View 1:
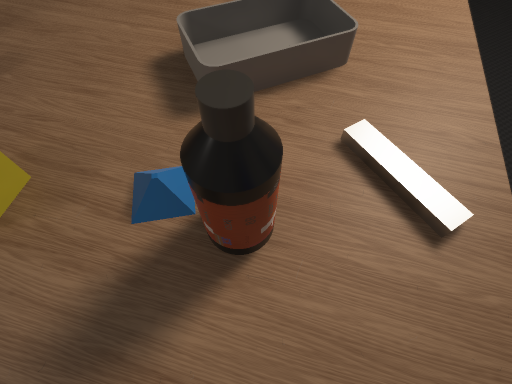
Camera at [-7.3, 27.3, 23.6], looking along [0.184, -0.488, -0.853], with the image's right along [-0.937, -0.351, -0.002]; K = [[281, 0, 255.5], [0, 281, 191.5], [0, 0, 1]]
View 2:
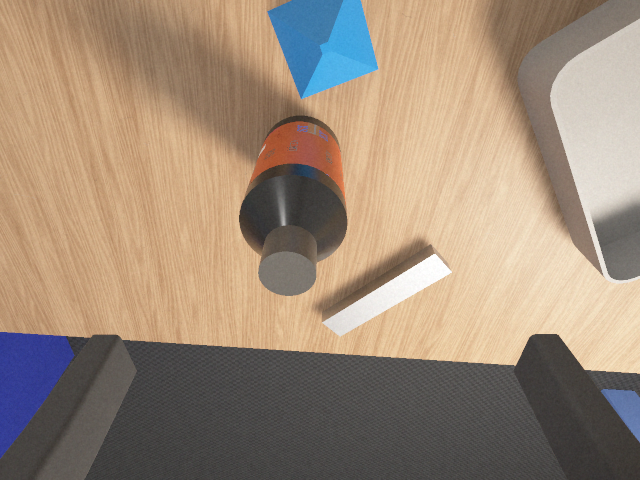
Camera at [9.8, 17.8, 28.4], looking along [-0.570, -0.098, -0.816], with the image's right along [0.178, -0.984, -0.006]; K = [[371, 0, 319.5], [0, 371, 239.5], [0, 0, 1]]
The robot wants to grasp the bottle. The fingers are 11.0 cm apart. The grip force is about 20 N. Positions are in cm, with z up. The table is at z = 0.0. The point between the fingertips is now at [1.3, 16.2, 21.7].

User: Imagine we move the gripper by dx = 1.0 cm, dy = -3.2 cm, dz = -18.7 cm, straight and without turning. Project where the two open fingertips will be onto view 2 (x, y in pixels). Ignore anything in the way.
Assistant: [291, 124] and [452, 123]

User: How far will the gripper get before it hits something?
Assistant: About 11.5 cm

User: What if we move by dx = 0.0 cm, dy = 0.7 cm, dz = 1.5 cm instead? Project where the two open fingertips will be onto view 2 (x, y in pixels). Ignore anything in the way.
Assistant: [73, 401] and [520, 402]

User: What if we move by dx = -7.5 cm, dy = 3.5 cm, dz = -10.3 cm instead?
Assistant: [156, 285] and [335, 284]
